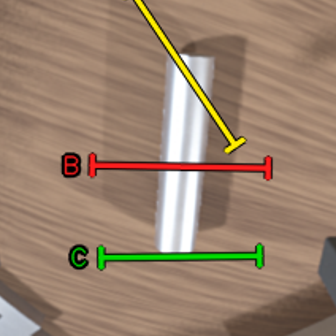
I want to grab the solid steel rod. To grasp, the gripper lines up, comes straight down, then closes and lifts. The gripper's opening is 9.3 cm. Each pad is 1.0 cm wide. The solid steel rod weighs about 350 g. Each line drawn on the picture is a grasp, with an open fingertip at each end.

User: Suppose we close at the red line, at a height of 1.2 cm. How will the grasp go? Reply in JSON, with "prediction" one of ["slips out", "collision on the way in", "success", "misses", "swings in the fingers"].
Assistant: {"prediction": "success"}
